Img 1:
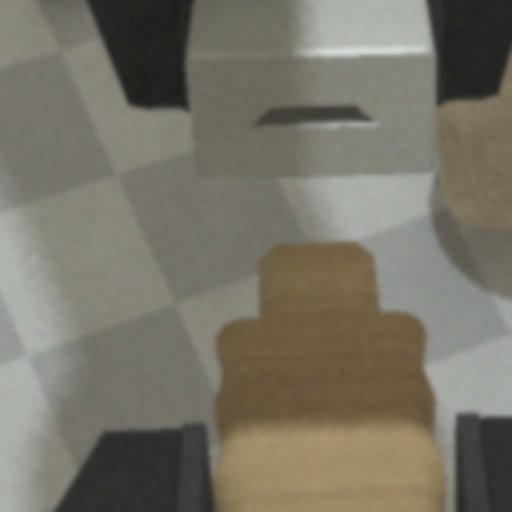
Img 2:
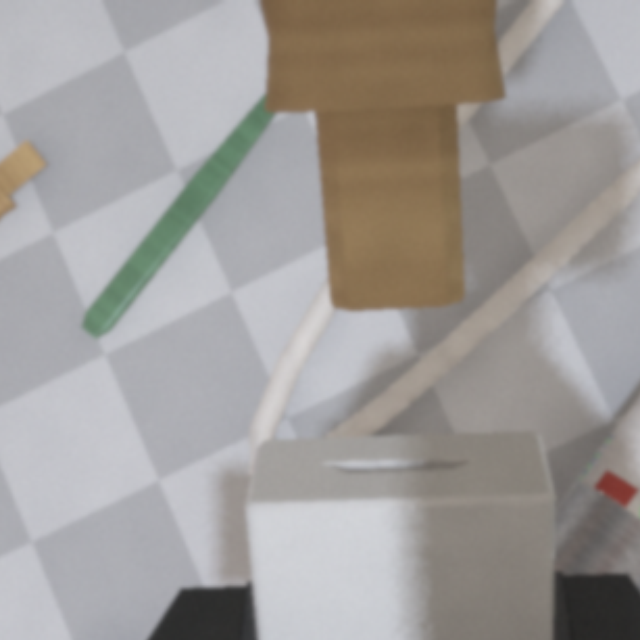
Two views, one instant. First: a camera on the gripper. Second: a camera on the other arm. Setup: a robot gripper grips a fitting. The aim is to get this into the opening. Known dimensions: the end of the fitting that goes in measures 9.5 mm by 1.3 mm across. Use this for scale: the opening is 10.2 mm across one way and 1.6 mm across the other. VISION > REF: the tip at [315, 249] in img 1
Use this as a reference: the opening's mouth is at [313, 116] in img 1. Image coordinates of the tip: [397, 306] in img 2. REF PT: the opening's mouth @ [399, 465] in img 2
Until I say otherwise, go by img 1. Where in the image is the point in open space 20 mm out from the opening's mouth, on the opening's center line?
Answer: [314, 228]

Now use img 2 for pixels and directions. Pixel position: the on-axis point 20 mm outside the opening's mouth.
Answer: [388, 167]

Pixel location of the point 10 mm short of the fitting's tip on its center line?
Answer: [389, 159]

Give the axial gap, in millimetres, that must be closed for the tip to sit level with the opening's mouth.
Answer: 8.6 mm

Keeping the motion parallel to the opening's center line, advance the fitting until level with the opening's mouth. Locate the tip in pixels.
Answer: [402, 421]

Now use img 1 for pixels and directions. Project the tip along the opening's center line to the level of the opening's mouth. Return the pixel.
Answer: [315, 201]

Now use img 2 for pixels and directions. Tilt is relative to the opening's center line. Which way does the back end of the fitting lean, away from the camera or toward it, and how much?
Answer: Away from the camera, 3 degrees.

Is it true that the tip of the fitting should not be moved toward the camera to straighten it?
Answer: Yes

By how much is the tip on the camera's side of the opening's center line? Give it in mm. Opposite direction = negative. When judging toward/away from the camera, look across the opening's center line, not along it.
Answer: -7.8

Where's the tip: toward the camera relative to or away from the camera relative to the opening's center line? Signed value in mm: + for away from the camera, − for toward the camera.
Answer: +7.8
